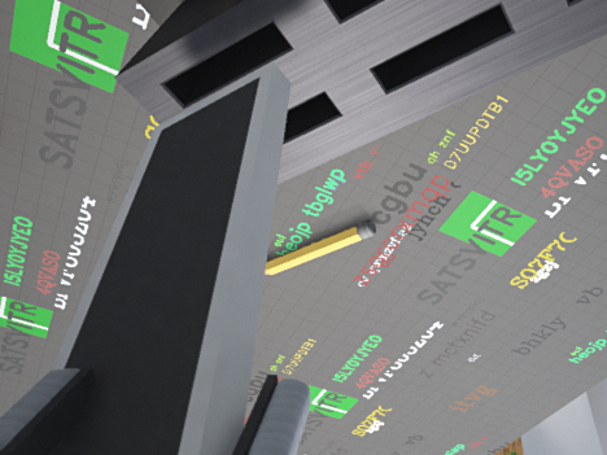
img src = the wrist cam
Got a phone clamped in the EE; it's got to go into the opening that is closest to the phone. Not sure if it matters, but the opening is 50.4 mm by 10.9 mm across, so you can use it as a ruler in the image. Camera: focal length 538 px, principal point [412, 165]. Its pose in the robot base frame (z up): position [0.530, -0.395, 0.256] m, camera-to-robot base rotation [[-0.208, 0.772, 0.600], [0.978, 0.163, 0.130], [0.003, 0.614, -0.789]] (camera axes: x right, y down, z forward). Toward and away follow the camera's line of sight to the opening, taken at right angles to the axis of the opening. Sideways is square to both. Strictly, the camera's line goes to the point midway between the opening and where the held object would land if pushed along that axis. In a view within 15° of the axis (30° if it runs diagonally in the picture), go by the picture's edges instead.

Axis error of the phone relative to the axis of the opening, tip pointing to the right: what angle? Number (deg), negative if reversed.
-7

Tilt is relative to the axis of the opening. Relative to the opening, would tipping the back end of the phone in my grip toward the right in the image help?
No

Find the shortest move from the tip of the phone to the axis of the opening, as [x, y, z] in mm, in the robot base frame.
[0.4, -5.5, 0.0]

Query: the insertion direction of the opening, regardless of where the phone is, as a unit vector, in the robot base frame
[0.00, 0.00, -1.00]

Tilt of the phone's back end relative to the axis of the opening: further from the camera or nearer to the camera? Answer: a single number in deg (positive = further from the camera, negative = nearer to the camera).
+1

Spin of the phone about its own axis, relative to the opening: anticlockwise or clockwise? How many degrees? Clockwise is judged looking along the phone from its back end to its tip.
1° clockwise

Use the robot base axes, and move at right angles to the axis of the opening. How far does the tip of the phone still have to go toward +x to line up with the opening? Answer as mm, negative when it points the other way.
+0.4

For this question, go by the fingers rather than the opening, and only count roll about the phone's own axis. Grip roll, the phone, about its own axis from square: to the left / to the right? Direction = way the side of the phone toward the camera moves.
Left

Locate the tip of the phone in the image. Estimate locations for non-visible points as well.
[221, 104]

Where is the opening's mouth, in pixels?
[225, 67]

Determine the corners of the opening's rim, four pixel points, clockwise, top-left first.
[162, 84], [271, 22], [291, 48], [183, 106]

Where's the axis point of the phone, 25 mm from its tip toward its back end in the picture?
[207, 154]

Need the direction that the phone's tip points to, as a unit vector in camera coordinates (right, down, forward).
[-0.09, -0.67, 0.74]

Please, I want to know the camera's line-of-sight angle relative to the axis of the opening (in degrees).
33

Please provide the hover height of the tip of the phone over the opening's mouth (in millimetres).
24.7

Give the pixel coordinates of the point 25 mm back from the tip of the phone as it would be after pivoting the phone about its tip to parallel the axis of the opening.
[198, 149]

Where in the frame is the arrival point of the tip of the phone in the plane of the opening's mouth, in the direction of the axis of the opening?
[240, 68]

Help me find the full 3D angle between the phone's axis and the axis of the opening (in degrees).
7

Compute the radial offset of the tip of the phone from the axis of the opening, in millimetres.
5.5
